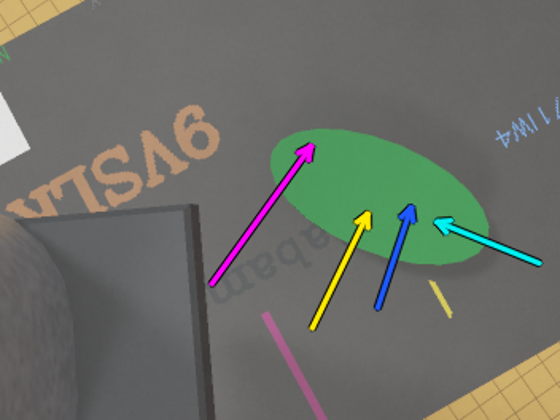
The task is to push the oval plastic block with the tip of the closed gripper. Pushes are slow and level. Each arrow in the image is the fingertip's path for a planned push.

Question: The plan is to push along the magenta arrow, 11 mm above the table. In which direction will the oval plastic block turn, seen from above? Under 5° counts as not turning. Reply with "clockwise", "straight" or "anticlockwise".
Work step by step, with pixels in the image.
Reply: The push goes from (211, 284) to (311, 146).
In the image, it goes mostly up.
The center of mass is at (375, 197).
The push's line passes left of the center of mass.
Pushing up, left of the center of mass, turns it clockwise.
Answer: clockwise
